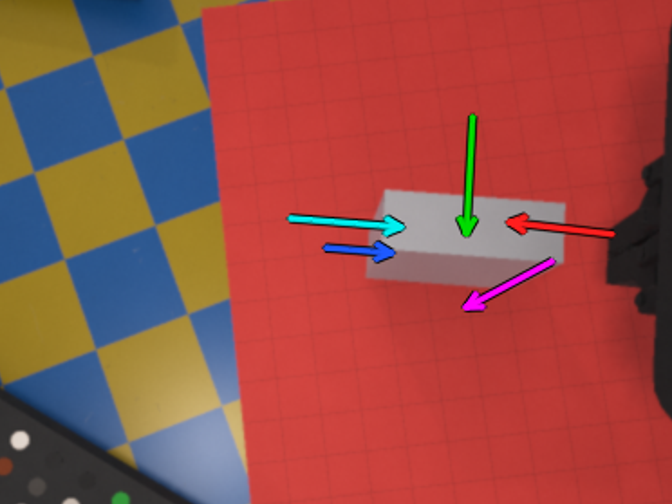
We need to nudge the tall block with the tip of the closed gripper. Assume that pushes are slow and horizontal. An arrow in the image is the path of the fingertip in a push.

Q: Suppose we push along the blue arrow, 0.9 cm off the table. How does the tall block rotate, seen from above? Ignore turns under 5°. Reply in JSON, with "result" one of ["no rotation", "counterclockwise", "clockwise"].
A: {"result": "no rotation"}
